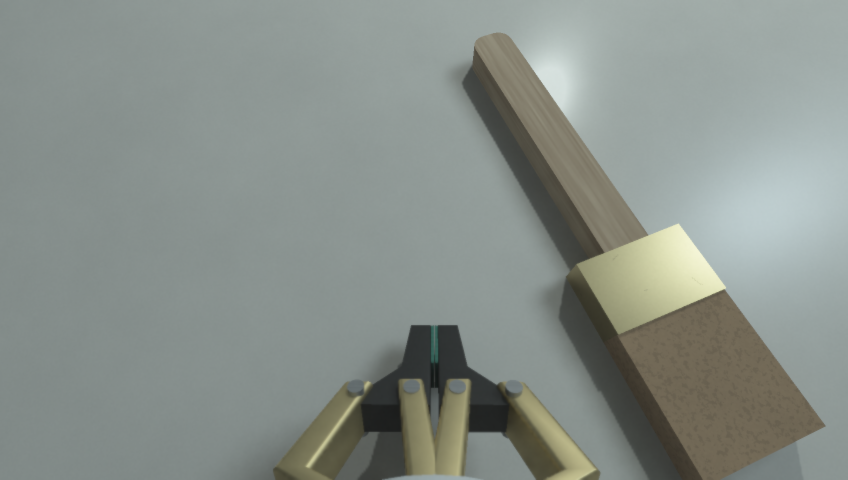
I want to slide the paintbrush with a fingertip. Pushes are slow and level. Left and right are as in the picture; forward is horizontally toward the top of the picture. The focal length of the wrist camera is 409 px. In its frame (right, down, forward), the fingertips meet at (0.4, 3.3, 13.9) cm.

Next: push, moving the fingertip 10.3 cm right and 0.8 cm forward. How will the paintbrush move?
It slides, and turns counterclockwise by about 30° (seen from above).

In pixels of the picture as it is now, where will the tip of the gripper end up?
(733, 311)

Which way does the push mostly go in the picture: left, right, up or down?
right

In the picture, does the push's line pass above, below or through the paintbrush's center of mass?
Below it

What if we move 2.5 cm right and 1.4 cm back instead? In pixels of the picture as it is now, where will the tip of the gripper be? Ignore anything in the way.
(511, 379)

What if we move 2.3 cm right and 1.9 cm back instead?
(506, 398)

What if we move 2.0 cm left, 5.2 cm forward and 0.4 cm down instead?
(382, 208)
